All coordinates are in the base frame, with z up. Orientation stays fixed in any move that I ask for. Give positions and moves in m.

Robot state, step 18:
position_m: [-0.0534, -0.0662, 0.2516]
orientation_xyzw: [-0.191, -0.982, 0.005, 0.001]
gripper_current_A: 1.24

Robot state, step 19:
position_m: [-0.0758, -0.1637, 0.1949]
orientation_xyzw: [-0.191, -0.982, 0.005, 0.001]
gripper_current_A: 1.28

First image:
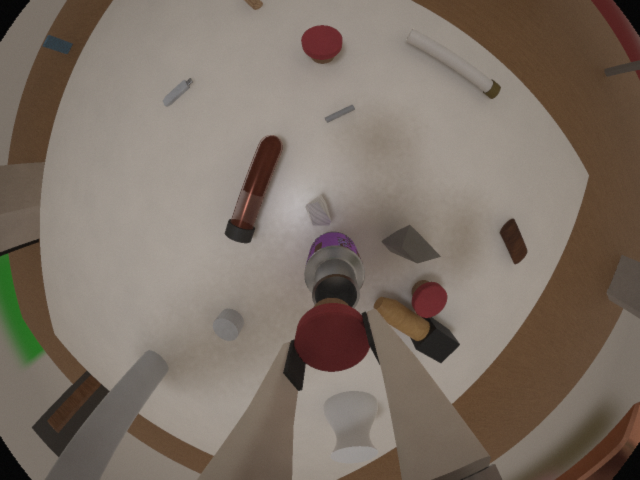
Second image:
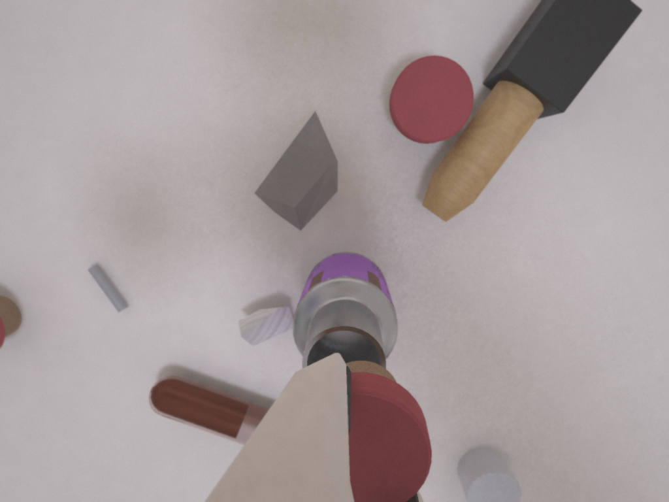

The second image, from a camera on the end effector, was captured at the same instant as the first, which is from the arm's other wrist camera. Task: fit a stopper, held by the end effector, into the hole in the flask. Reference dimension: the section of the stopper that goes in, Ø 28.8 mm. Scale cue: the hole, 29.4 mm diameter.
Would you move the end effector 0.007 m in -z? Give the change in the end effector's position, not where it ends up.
[0.0000, 0.0000, -0.0070]
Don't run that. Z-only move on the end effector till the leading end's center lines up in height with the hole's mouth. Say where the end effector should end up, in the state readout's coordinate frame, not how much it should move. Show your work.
Now at [-0.0758, -0.1637, 0.1949]
Move by [0.0000, 0.0000, -0.0162]
x: -0.0758 + 0.0000 = -0.0758
y: -0.1637 + 0.0000 = -0.1637
z: 0.1949 - 0.0162 = 0.1787
Final answer: [-0.0758, -0.1637, 0.1787]
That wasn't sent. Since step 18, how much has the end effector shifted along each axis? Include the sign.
[-0.0224, -0.0975, -0.0567]
